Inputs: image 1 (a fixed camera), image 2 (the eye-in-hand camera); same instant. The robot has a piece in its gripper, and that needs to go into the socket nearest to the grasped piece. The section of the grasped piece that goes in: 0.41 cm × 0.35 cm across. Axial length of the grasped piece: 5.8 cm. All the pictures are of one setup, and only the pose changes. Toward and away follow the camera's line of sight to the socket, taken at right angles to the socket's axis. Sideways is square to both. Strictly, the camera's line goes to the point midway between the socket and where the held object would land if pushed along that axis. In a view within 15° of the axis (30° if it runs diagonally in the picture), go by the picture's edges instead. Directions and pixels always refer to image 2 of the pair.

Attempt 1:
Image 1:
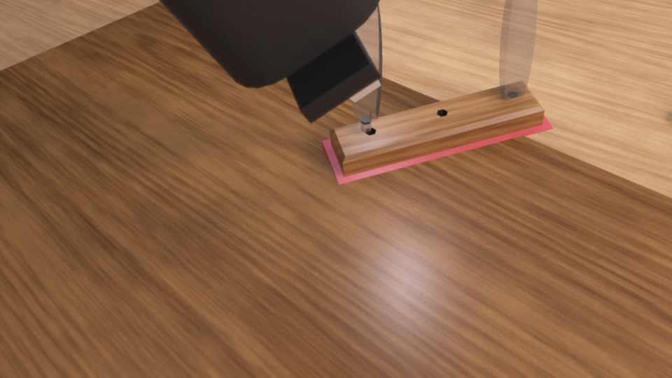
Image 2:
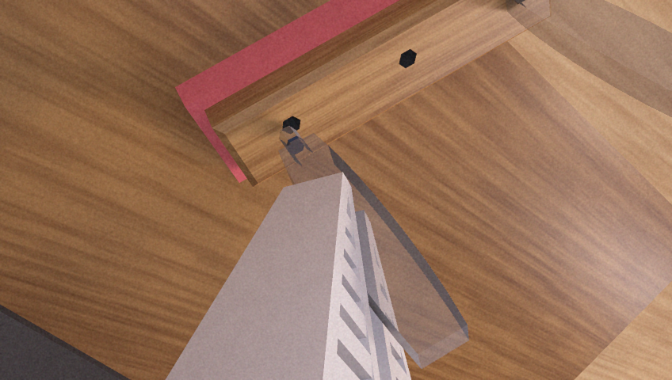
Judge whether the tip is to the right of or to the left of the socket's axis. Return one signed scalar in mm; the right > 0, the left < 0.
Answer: -1.8

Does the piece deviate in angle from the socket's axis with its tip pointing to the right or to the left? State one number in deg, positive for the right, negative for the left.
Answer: -3
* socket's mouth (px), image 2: (291, 125)
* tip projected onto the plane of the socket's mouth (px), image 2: (284, 129)
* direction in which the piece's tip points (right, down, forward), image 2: [-0.44, -0.58, 0.69]
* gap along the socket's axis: 1.8 mm

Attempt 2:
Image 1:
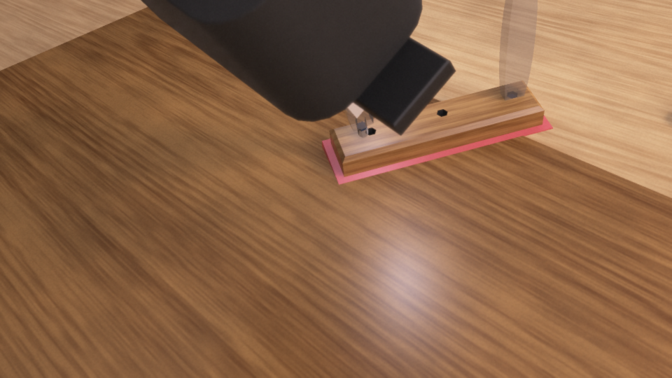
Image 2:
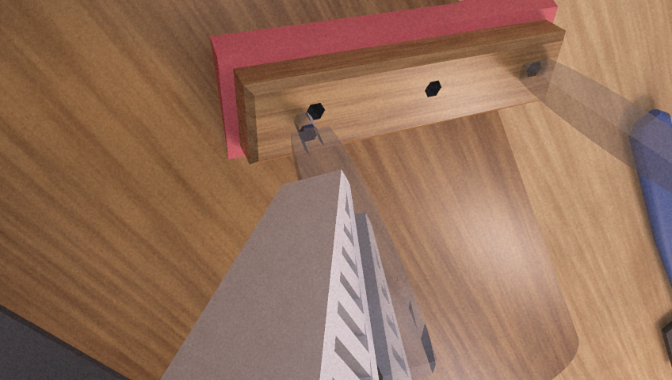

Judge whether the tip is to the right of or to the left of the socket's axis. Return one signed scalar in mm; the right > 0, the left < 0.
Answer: -3.0

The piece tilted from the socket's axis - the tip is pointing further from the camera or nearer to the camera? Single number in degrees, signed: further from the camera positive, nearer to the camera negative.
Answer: -3

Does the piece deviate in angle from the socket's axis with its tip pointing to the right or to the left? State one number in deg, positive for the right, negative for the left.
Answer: 9
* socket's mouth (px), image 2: (315, 111)
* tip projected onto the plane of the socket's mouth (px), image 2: (301, 117)
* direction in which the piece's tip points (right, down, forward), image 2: [-0.30, -0.71, 0.64]
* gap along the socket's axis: 0.5 mm

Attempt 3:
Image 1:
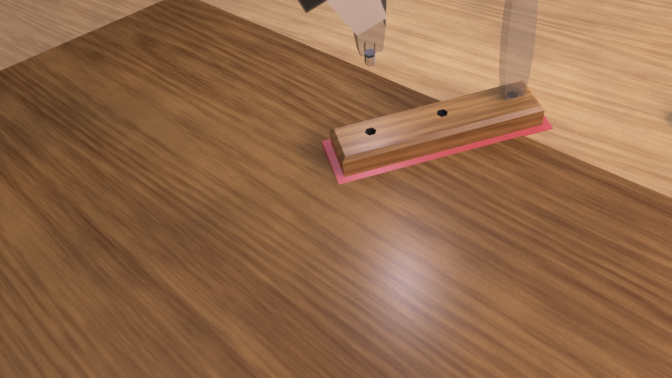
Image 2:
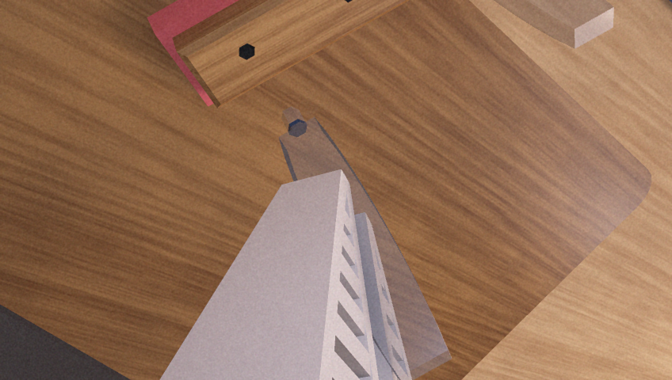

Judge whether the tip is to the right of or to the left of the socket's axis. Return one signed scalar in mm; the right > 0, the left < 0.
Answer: 2.2

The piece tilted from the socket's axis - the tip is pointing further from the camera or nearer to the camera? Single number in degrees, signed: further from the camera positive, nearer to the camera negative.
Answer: -6

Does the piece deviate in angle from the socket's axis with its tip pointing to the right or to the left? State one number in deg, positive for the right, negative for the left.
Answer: 0
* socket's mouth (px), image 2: (246, 51)
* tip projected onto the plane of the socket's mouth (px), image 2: (252, 43)
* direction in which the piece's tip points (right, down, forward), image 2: [-0.38, -0.71, 0.59]
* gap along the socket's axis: 31.8 mm

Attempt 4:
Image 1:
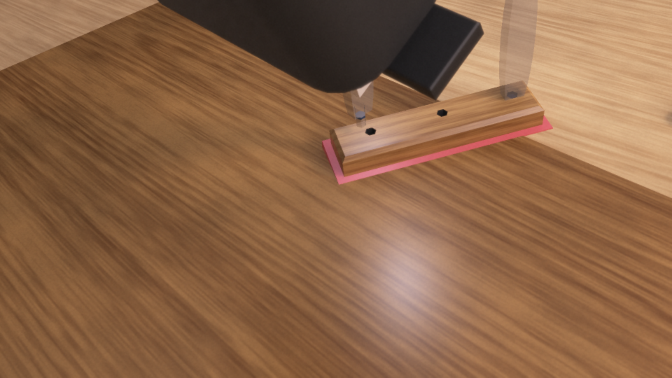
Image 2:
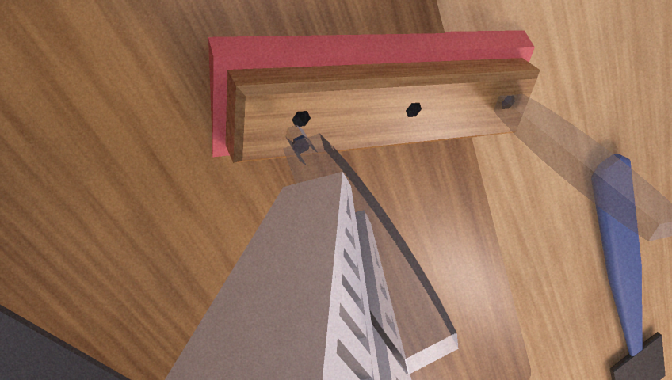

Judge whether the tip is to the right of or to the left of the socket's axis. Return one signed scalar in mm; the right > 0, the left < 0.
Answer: -3.0

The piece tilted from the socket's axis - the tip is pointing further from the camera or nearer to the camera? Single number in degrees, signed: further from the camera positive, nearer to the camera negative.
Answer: 0

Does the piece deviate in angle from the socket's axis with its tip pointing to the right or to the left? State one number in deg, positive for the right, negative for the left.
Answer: 0
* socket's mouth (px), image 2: (301, 118)
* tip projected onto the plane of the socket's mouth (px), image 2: (286, 120)
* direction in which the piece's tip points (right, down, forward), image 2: [-0.38, -0.60, 0.70]
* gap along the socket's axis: 5.0 mm

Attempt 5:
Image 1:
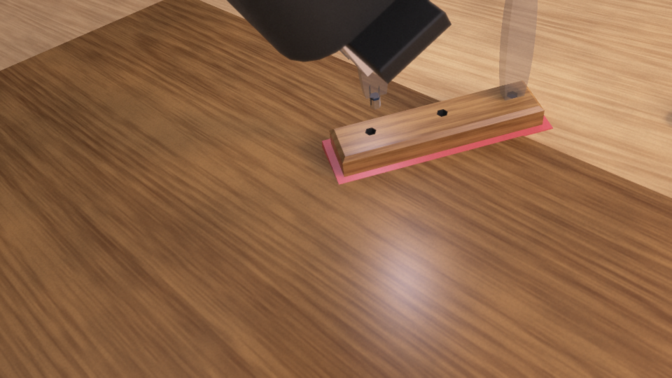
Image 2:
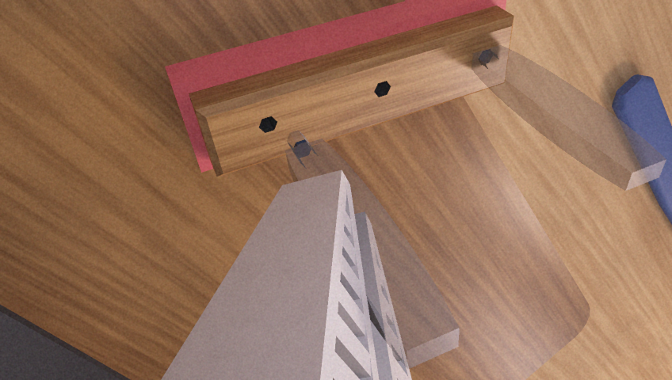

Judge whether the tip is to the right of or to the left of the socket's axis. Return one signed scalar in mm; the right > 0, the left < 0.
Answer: 3.6

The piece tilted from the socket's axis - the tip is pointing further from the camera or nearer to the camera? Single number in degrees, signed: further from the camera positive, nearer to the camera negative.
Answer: 2
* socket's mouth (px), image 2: (268, 124)
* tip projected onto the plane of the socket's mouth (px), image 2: (280, 113)
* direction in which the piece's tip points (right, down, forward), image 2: [-0.38, -0.57, 0.73]
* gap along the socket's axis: 10.3 mm
